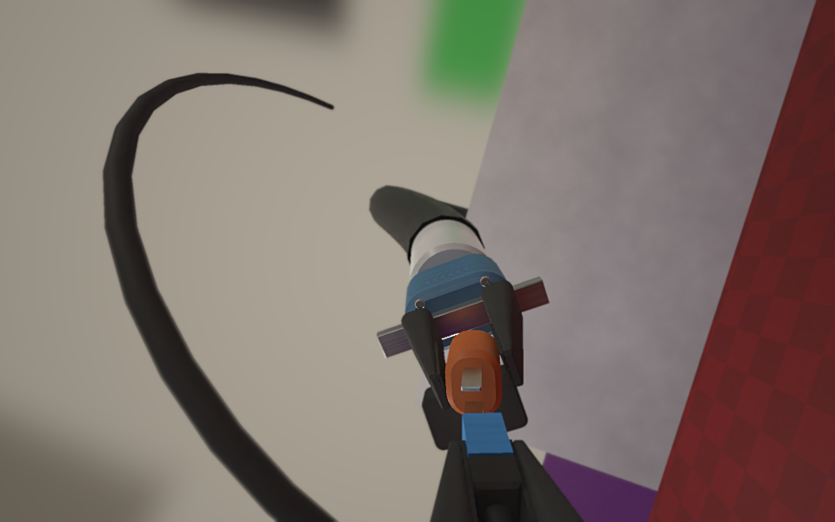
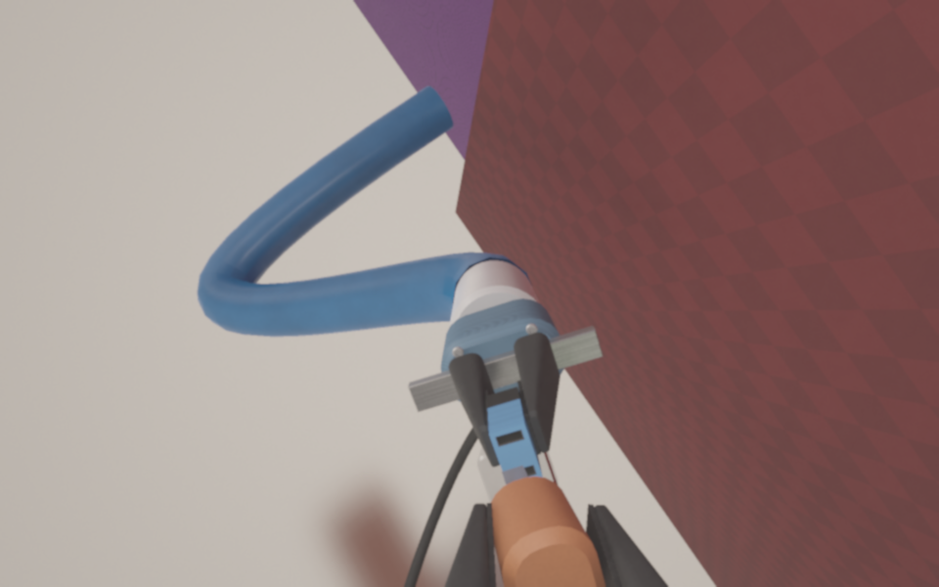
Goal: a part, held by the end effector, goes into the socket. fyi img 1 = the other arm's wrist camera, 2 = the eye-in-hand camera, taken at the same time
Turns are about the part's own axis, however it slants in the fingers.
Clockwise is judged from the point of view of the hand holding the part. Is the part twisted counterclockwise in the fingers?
yes

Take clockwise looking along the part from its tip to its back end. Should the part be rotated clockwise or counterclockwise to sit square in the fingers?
counterclockwise

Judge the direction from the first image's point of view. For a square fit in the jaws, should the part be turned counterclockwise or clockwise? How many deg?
counterclockwise, 16.3°
